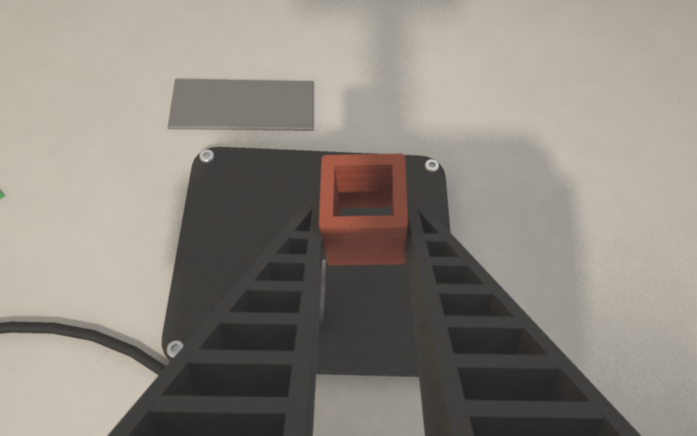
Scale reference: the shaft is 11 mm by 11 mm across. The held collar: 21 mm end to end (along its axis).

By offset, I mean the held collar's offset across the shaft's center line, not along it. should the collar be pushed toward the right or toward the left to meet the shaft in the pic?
toward the left

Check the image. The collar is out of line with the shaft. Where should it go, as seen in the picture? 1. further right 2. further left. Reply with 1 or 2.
2

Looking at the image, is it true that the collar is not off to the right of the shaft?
No

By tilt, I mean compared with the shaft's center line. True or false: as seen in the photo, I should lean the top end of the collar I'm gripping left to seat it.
False

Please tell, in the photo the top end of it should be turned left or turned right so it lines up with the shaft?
right

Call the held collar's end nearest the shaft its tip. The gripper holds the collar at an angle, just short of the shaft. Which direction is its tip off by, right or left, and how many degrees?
Right, 6.8 degrees

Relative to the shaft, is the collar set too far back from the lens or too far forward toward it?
Too far back from the lens, 9 mm.

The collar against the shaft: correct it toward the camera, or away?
toward the camera

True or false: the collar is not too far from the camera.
False
